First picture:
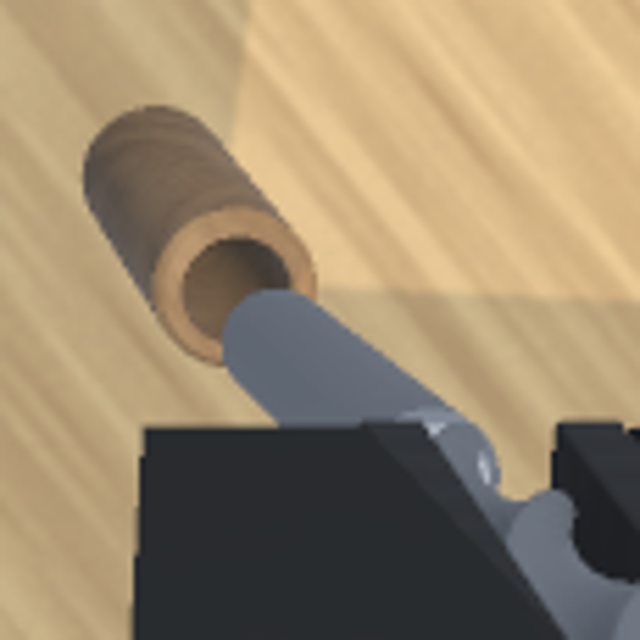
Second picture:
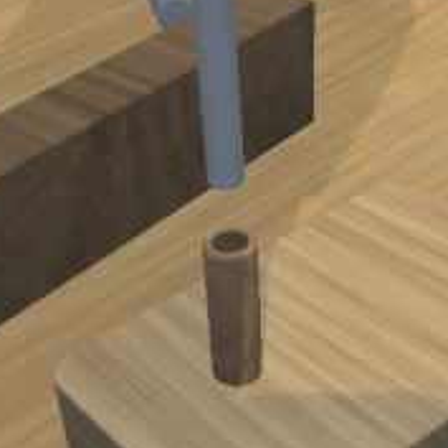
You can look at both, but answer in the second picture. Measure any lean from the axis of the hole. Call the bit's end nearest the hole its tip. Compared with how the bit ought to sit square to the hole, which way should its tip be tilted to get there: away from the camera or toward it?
Away from the camera
